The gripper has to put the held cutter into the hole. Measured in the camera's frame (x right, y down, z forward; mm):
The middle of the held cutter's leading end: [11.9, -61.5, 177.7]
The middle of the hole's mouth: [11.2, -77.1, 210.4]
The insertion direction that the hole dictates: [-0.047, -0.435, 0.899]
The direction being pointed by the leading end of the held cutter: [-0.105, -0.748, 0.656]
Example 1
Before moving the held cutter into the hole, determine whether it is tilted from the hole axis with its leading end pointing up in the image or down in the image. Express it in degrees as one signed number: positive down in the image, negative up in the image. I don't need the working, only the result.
-23

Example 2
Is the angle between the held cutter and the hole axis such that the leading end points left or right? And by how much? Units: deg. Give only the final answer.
Left, 4°

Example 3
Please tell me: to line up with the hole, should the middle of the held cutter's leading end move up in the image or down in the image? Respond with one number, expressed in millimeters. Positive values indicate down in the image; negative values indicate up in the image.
0.1
